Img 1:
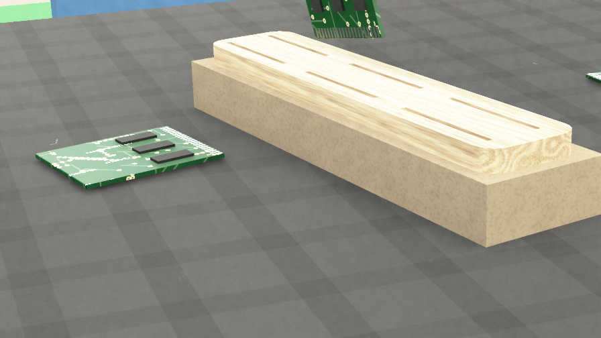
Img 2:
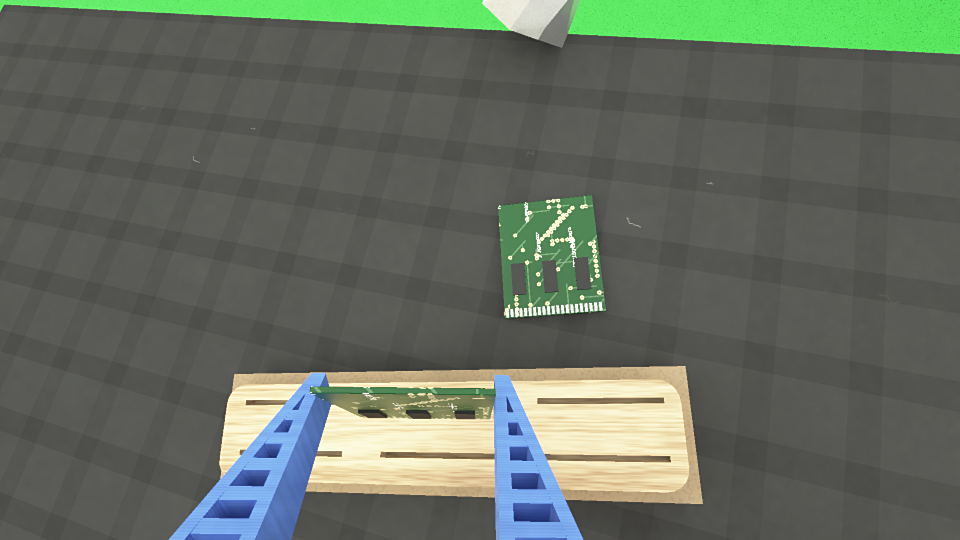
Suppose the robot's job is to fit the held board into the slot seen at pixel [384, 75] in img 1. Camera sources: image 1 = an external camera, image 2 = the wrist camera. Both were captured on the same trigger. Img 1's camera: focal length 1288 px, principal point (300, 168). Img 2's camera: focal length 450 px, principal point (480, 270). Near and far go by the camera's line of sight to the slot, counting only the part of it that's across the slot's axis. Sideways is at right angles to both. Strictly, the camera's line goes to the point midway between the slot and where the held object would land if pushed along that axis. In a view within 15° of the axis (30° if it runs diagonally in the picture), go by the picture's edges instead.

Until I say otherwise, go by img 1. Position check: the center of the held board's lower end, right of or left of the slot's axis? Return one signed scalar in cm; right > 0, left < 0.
-1.21

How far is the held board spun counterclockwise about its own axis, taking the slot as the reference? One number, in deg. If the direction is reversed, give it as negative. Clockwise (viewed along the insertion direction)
0

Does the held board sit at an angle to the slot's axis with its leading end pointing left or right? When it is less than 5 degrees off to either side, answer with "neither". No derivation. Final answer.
Right

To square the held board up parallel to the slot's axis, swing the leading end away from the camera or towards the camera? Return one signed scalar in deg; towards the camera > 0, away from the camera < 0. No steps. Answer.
-4

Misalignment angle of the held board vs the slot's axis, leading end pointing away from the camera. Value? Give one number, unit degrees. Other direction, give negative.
-4

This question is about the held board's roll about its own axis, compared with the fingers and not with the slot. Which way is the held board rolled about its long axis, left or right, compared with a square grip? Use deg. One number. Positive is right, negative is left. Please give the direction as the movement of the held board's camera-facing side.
0

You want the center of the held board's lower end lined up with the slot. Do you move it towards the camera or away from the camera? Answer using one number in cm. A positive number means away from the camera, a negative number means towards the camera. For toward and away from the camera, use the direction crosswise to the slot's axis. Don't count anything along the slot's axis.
0.76

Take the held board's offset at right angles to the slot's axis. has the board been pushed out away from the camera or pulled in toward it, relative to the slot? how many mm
pulled in toward the camera, 7.6 mm

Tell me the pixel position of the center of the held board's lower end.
(349, 38)

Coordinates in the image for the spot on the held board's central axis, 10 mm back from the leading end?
(342, 10)

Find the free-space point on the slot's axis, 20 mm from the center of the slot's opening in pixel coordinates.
(383, 20)

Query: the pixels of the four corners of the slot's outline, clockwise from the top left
(347, 63), (352, 63), (424, 87), (419, 88)

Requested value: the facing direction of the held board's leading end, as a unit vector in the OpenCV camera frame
[0.26, 0.94, 0.24]

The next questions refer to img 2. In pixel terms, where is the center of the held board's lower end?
(426, 416)

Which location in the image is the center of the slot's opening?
(436, 455)

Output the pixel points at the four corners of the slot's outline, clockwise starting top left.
(380, 451), (495, 453), (496, 459), (380, 457)

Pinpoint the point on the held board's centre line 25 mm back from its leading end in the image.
(417, 406)

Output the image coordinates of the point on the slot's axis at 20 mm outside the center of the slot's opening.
(419, 463)

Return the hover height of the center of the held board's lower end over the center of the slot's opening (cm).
1.56

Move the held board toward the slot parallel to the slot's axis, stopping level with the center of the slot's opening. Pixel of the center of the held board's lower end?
(438, 414)

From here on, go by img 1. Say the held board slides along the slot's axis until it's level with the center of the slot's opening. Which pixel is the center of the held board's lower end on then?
(350, 81)
